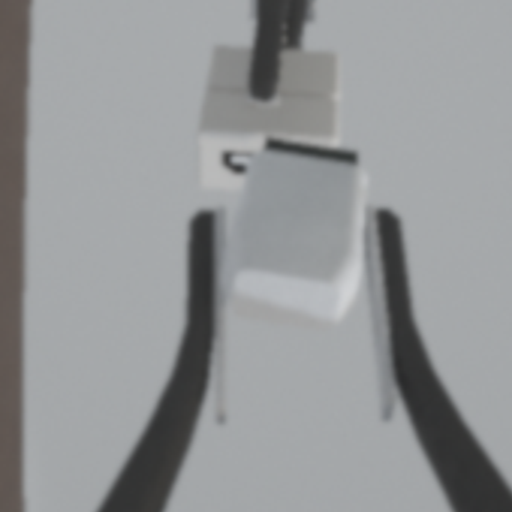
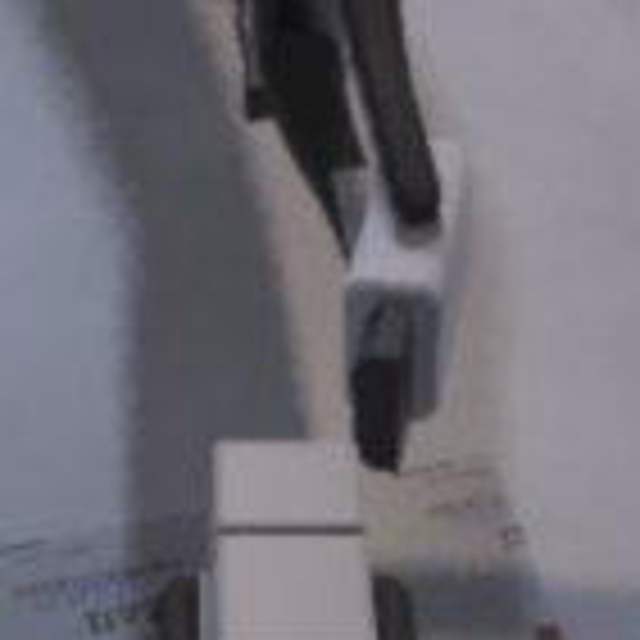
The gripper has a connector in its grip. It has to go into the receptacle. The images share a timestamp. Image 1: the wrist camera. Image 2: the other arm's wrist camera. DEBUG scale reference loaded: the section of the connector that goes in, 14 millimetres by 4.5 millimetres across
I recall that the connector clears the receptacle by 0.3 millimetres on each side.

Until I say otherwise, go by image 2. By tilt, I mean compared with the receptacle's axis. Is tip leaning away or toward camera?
toward
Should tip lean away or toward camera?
away
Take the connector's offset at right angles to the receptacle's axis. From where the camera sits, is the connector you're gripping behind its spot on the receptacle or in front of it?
In front
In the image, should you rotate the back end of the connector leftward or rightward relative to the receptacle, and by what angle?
Leftward, 14°
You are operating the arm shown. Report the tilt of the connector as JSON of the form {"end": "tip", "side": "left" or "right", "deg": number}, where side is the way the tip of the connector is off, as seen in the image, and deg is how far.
{"end": "tip", "side": "left", "deg": 14}
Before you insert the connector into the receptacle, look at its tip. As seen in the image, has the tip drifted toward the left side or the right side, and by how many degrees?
The left side, 14 degrees
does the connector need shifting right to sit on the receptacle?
no
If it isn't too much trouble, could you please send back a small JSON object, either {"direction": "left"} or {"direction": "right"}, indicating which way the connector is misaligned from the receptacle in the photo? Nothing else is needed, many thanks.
{"direction": "right"}
